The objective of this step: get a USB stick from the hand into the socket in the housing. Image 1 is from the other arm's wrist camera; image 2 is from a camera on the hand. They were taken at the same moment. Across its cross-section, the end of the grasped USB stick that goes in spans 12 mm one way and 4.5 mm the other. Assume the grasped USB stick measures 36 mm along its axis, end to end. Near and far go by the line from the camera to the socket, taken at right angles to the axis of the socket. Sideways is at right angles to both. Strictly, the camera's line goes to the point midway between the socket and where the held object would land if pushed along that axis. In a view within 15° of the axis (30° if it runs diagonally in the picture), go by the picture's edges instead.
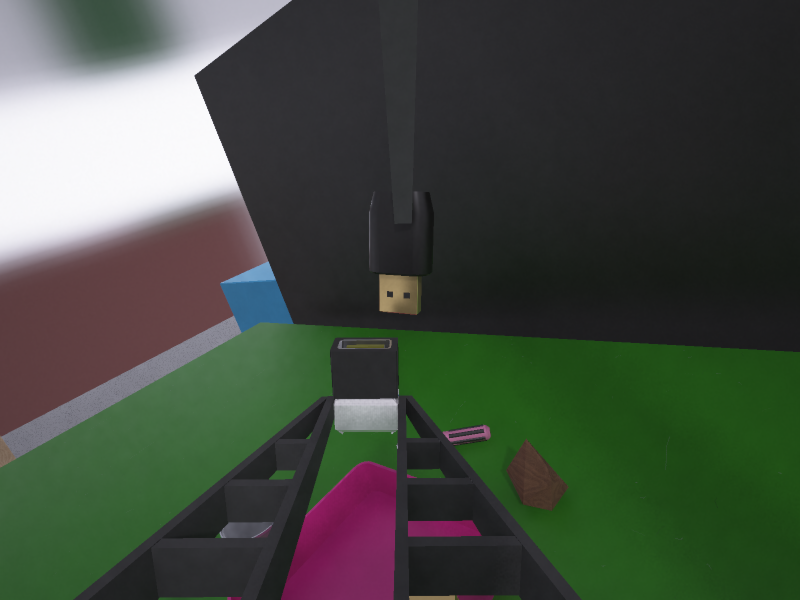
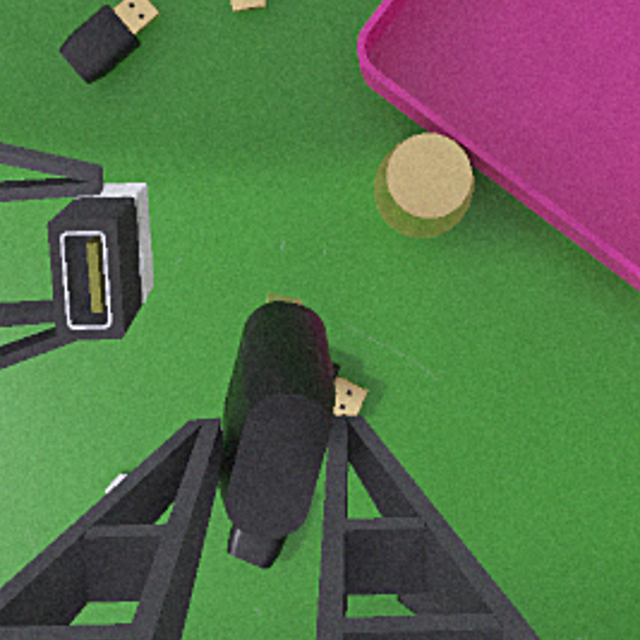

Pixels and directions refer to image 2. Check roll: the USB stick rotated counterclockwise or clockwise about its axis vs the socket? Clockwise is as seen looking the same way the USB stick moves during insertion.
clockwise
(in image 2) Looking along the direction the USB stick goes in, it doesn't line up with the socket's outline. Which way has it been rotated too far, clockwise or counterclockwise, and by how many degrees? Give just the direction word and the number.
clockwise 16
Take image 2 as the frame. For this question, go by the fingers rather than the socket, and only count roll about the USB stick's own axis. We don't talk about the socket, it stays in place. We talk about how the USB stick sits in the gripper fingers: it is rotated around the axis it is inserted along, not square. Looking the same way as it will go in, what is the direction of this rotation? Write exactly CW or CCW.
CW
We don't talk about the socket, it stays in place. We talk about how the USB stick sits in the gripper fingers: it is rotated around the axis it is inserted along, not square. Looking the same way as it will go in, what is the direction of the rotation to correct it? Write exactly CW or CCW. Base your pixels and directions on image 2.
CCW
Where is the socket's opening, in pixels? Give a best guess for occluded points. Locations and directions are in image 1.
[365, 344]
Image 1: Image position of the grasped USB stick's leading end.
[400, 311]
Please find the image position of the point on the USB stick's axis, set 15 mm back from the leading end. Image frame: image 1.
[400, 262]
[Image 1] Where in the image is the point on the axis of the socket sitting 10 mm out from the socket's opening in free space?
[363, 306]
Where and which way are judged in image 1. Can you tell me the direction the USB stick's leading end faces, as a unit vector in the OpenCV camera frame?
[-0.01, 0.98, 0.22]
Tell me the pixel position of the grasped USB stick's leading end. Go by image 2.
[273, 336]
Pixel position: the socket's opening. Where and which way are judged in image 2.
[86, 280]
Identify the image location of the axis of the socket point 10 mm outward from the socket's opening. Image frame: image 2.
[66, 304]
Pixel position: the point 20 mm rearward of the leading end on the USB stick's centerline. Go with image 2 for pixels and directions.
[275, 400]
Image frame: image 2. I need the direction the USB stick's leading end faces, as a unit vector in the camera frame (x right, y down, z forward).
[-0.09, -0.21, 0.97]
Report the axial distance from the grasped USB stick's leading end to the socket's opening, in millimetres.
0.3
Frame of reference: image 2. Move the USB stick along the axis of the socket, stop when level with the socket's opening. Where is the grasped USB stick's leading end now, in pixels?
[274, 335]
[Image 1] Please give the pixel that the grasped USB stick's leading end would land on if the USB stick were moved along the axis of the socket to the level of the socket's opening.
[400, 312]
